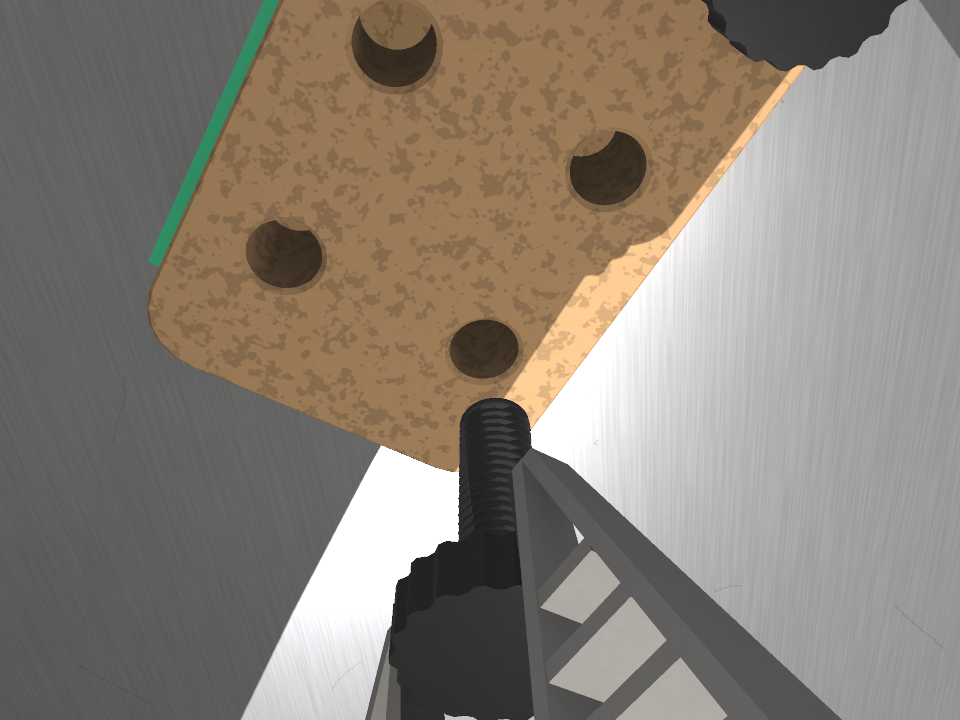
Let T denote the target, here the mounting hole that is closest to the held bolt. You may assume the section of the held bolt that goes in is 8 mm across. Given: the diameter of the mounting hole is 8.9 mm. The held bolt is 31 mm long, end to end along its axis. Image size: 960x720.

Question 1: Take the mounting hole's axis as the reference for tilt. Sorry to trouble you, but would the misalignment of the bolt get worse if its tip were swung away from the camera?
No
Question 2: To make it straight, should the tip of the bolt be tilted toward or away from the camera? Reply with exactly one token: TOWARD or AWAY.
AWAY
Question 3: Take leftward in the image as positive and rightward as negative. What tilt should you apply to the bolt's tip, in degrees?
4°
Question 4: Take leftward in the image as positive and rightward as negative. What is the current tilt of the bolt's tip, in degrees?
-4°
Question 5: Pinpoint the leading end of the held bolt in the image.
(494, 423)
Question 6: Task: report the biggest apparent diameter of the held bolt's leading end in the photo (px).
68 px
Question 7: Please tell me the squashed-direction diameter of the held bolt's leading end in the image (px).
52 px
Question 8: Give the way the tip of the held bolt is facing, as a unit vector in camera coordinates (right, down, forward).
[-0.01, -0.59, 0.81]
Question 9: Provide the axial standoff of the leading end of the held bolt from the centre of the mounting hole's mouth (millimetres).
15.7 mm
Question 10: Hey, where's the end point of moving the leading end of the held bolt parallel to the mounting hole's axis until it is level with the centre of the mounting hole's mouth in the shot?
(484, 349)
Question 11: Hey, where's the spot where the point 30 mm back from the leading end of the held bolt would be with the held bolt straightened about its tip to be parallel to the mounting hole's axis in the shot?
(524, 635)
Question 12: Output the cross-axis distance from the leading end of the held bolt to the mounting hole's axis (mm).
0.4 mm
